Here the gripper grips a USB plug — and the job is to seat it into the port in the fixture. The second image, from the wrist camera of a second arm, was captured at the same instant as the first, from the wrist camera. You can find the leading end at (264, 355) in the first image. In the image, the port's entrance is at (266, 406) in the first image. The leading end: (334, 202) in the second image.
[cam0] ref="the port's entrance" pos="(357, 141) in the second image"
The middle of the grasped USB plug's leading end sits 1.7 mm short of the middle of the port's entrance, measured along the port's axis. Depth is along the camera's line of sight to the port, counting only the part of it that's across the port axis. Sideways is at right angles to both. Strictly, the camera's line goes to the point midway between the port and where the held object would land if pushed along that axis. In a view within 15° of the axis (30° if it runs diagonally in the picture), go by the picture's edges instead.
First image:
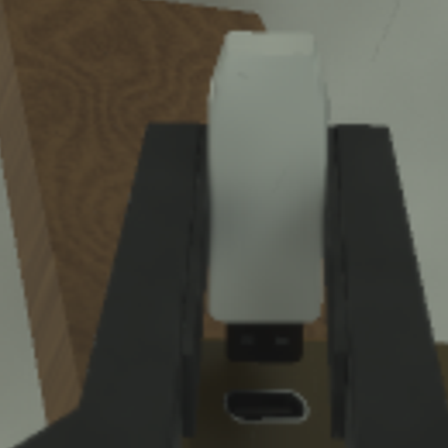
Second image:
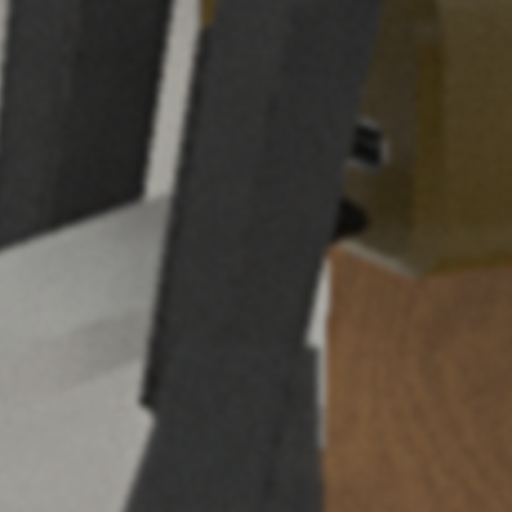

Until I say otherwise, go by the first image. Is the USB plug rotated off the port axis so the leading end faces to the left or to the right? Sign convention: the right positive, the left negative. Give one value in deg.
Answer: 19
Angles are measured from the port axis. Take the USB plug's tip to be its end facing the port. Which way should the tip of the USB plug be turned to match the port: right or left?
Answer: Left
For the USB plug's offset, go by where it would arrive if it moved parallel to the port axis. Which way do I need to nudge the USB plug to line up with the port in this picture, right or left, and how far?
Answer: Right, 2.6 mm
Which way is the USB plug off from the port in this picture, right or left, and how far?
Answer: Left, 2.6 mm
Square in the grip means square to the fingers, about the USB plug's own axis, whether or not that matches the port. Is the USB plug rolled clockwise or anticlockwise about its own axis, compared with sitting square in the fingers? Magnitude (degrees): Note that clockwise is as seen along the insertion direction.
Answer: 0 degrees
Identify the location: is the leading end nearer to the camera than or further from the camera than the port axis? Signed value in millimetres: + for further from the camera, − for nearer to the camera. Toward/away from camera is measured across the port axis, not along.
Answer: 4.3
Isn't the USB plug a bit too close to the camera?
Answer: No
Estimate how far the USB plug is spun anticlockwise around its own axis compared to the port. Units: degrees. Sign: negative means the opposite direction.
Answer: -19
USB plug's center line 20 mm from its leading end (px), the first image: (266, 203)
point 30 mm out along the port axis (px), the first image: (379, 188)
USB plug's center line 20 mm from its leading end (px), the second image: (147, 275)
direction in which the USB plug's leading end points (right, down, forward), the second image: [0.61, -0.11, 0.78]
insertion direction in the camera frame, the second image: [0.84, 0.01, 0.54]
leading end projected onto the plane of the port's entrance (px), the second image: (352, 200)
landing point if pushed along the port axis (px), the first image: (258, 366)
